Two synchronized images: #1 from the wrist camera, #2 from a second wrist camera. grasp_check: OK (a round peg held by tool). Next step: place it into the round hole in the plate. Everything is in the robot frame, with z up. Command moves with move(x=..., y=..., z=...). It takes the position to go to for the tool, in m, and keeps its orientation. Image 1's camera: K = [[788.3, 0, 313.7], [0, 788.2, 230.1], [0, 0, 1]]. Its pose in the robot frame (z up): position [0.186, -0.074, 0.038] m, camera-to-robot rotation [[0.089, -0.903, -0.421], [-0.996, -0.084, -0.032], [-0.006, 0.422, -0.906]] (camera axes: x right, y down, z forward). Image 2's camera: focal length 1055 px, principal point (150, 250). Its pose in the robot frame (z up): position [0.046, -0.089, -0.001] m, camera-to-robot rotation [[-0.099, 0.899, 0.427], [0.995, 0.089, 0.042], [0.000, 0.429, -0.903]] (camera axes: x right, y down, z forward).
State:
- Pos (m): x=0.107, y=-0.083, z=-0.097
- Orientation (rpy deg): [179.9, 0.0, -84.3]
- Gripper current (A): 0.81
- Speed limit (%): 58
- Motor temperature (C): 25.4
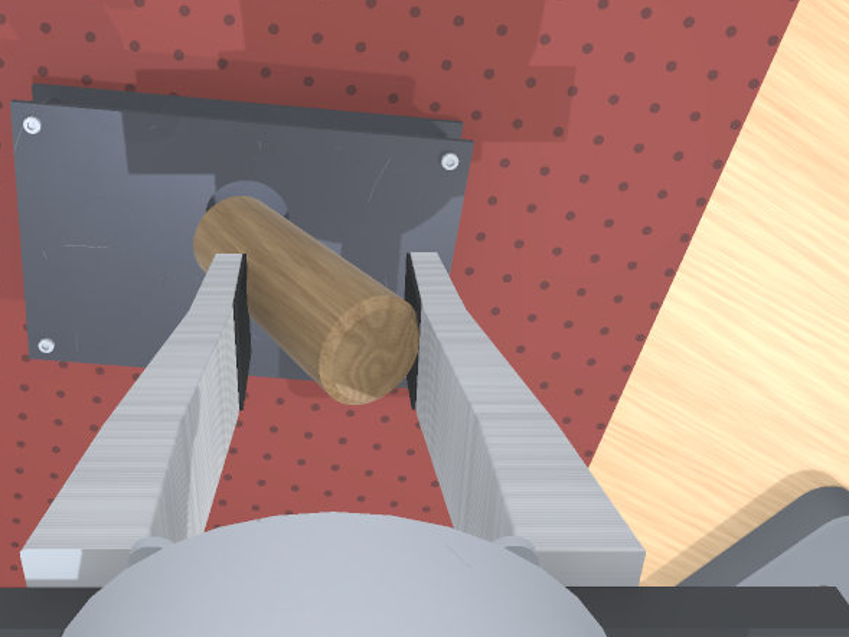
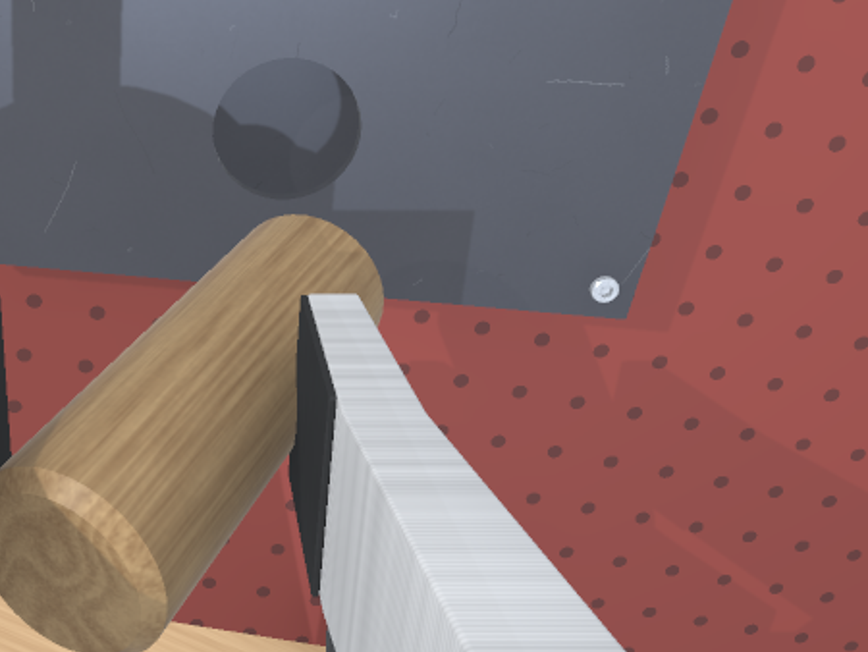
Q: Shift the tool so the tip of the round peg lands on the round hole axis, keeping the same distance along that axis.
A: move(x=0.097, y=-0.084, z=-0.097)

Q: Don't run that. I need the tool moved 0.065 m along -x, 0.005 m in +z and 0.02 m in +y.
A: move(x=0.042, y=-0.063, z=-0.092)
